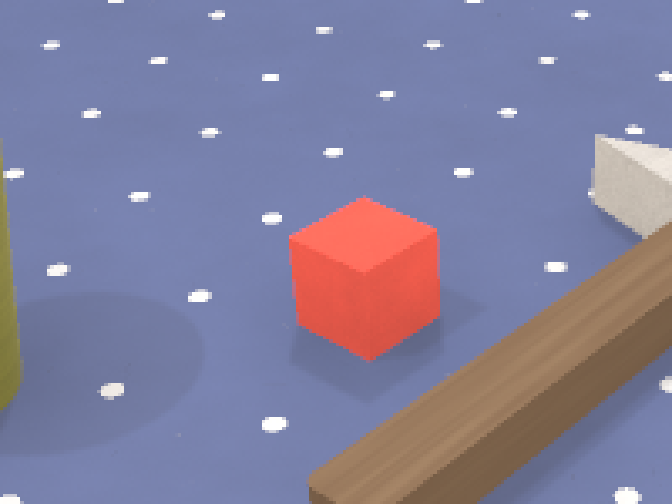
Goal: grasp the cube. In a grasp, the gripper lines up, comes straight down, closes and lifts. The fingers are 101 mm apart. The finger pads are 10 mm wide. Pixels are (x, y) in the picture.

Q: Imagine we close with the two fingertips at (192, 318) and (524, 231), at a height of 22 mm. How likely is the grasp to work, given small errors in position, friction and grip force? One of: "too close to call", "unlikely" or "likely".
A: likely
